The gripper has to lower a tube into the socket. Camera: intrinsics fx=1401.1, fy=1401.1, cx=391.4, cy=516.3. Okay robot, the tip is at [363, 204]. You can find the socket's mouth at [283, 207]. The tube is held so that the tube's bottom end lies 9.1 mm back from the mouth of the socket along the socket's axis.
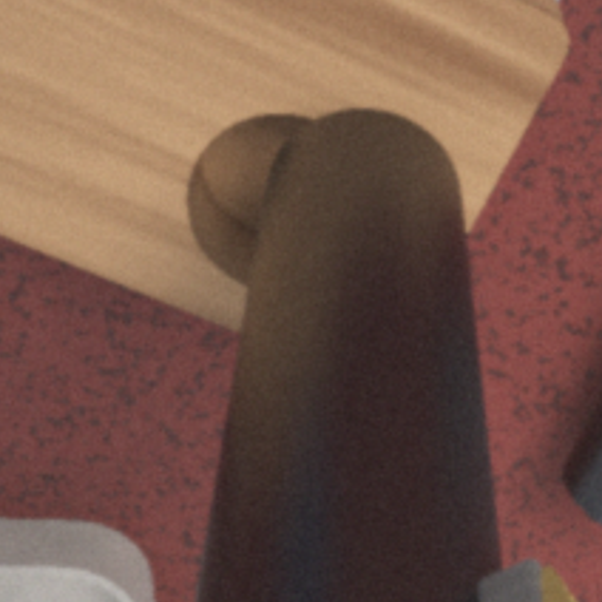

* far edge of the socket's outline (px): [277, 294]
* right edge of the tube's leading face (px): [461, 214]
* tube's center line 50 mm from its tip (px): [358, 354]
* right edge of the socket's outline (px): [380, 217]
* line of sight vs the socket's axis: 24 degrees
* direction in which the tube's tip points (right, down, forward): [0.00, -0.59, 0.81]
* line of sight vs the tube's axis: 24 degrees
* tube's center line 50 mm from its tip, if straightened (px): [358, 354]
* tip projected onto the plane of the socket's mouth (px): [364, 182]

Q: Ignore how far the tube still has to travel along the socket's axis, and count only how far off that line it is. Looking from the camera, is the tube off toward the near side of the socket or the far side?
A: Near side

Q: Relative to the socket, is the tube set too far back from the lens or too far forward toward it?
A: Too far forward toward the lens, 6.1 mm.

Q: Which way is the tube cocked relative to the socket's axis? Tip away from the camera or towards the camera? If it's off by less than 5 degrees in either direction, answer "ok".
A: ok
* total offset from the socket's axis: 14.7 mm
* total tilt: 0 degrees
